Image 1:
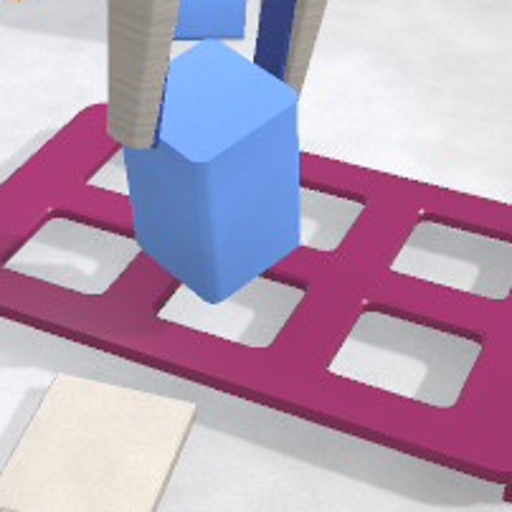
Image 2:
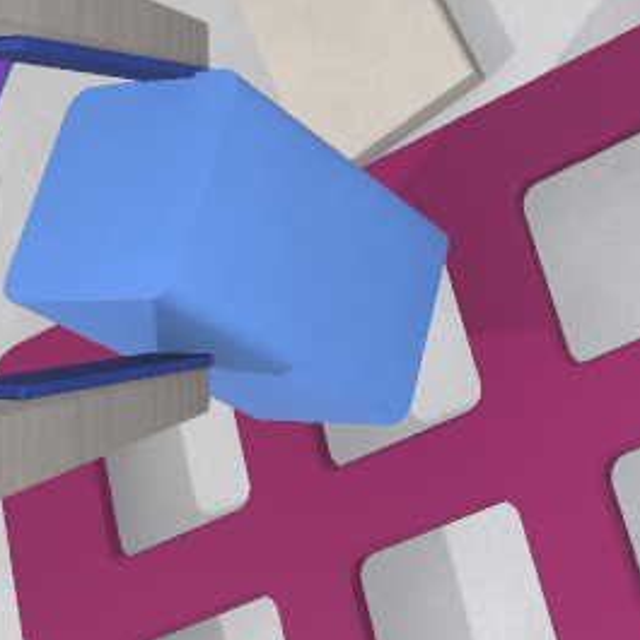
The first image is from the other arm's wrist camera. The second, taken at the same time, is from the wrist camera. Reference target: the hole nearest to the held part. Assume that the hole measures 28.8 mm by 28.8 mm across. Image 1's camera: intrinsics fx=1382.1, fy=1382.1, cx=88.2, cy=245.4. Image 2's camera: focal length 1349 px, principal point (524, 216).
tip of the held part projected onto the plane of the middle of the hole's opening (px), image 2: (401, 338)
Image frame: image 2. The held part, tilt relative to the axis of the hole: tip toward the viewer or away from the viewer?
toward
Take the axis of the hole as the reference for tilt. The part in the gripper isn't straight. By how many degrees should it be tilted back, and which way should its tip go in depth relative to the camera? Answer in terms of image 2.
8°, tip away from the camera
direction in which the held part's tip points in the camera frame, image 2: [0.50, 0.42, 0.76]
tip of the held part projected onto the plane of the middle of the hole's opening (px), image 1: (215, 290)
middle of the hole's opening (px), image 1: (232, 296)
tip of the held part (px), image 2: (347, 324)
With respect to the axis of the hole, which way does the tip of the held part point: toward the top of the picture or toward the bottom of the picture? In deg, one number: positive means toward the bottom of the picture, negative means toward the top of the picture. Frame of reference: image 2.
12
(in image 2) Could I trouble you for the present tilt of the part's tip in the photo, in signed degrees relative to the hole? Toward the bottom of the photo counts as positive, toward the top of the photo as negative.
+12°
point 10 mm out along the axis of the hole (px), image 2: (339, 339)
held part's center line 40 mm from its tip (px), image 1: (206, 112)
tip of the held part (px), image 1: (217, 240)
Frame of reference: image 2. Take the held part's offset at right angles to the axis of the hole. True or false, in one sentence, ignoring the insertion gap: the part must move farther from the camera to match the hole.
True, it must move farther from the camera.
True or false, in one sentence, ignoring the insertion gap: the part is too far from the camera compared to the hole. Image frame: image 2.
False, it is not too far from the camera.
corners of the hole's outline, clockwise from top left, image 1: (202, 248), (312, 280), (265, 349), (150, 312)
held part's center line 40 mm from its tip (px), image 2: (144, 201)
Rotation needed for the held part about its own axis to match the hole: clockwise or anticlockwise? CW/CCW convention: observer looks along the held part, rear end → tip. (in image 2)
anticlockwise
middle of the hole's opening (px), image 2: (376, 348)
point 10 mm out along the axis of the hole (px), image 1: (234, 261)
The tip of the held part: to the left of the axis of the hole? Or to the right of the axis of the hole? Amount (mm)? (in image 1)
left, 4 mm
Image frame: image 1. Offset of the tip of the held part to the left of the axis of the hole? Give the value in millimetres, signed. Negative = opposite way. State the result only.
4
